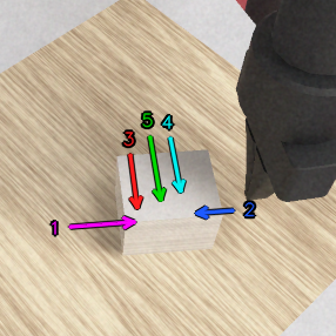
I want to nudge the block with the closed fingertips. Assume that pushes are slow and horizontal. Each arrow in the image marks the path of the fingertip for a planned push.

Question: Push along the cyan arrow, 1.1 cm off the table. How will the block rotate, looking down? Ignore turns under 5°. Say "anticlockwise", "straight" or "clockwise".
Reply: clockwise
